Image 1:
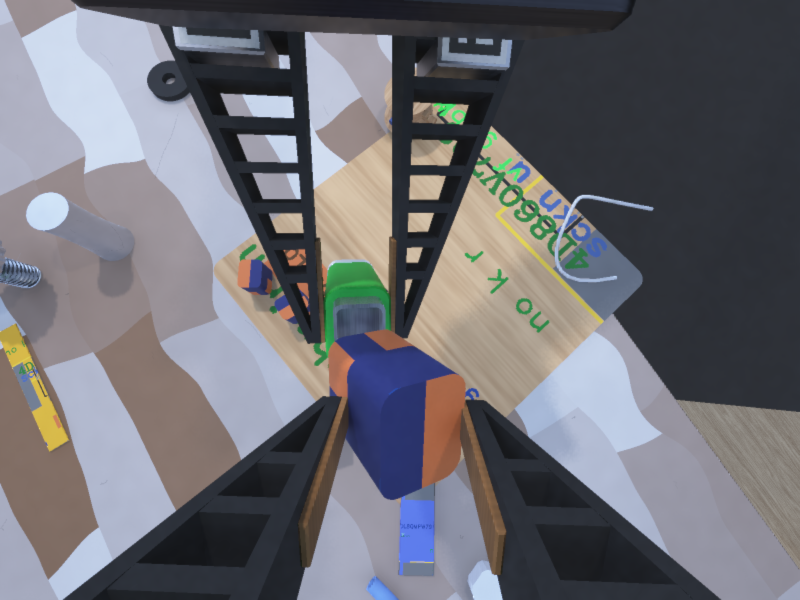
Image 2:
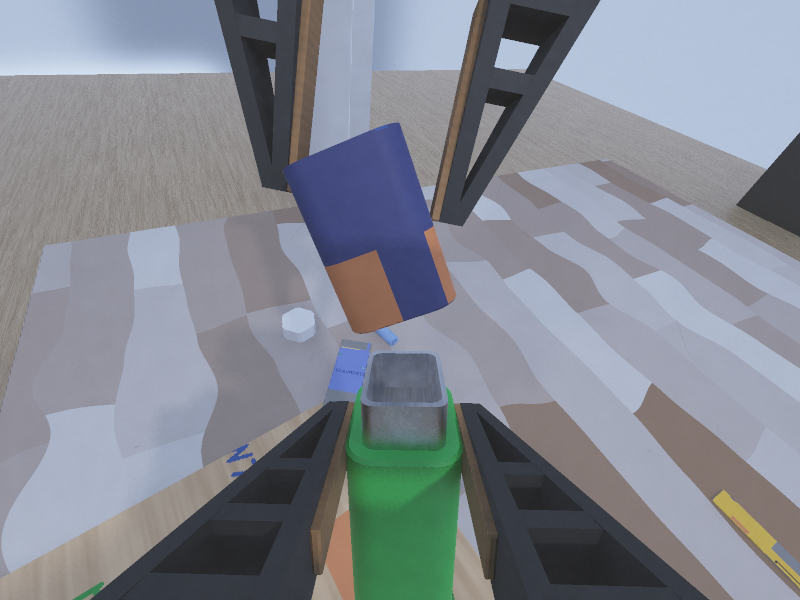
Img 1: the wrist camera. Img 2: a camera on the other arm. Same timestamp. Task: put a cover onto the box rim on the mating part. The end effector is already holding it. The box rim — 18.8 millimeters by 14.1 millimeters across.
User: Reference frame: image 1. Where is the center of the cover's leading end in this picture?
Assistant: (364, 376)
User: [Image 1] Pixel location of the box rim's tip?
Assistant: (360, 337)
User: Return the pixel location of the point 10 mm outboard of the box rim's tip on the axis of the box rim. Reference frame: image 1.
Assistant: (362, 351)
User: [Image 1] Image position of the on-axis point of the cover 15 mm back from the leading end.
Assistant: (393, 405)
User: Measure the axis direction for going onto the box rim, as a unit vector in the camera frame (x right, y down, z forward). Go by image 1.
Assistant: [-0.16, -0.25, 0.96]
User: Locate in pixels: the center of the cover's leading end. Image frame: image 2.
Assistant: (404, 299)
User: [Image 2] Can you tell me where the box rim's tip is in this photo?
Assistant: (404, 374)
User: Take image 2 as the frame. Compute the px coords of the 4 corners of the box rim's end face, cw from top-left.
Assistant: (370, 350), (438, 351), (449, 407), (358, 406)
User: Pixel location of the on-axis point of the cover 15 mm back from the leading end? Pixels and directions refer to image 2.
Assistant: (374, 220)
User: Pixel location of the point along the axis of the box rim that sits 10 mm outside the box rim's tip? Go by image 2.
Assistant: (404, 323)
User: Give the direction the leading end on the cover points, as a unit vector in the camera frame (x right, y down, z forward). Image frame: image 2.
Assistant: [0.35, 0.89, 0.28]
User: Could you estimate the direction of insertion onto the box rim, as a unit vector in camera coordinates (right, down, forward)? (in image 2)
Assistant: [0.00, 0.94, 0.33]
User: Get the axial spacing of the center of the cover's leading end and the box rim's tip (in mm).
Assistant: 12.5
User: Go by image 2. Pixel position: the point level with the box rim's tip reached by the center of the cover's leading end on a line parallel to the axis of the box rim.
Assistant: (404, 359)
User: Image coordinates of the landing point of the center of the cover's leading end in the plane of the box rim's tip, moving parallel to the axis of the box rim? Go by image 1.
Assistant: (360, 355)
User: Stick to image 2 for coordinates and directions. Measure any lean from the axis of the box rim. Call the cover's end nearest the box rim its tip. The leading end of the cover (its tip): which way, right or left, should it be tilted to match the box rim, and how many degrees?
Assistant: Left, 20.1°
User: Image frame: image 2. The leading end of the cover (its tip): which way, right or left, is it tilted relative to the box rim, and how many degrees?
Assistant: Right, 20.1°
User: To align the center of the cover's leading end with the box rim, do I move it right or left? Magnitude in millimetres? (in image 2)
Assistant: 0.0 mm
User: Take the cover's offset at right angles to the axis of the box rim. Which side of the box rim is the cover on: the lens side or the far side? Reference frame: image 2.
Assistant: the far side
